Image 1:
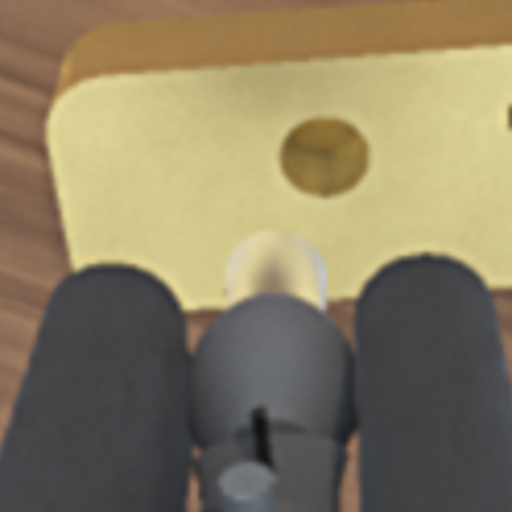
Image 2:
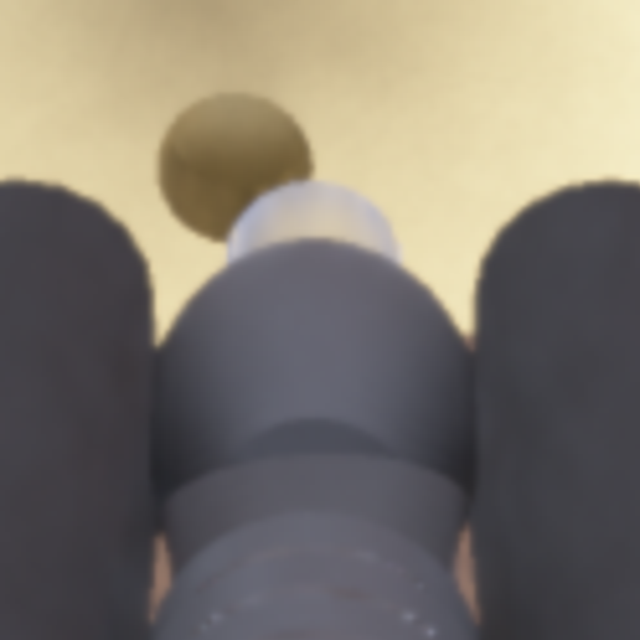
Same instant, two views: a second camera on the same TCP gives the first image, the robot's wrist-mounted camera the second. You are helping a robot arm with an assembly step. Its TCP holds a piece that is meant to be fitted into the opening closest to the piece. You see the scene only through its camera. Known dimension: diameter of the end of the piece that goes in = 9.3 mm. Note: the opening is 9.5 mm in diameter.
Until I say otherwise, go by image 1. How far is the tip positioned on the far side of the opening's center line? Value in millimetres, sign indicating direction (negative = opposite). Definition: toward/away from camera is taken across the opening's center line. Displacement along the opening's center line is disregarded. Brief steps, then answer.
Image 1: tip at (276, 270), opening at (324, 157)
Image 2: tip at (313, 263), opening at (235, 168)
Let g be the gap along the axis, d the offset away from image 1's camera, and s the offset to the right in image 1
s ≈ -4.7 mm
In image 1 it looks 10.5 mm out along the axis: 0.49 g + 0.87 d + 0.02 s = 10.5
In image 2 it looks 4.5 mm out along the axis: 0.32 g - 0.95 d + 0.05 s = 4.5
Solving: g = 19.1 mm, d = 1.4 mm
Answer: +1.4
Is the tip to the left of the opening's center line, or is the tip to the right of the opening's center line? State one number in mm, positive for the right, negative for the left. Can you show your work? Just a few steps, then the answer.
Tip at (276, 270), opening at (324, 157)
Gap along the axis ≈ 19.2 mm
Pushed straight in, it lands at (279, 170)
Its miss has a component of 45.1 px to the left
Scale that way ≈ 9.63 px/mm
Offset = 45.1 / 9.63 = 4.7 mm
Answer: -4.7
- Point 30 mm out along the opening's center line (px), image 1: (327, 322)
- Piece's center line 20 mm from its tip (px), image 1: (272, 397)
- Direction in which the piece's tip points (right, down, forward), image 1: [-0.02, -0.58, 0.81]
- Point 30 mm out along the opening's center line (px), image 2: (215, 371)
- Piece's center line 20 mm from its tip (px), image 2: (313, 427)
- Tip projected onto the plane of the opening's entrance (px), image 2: (313, 147)
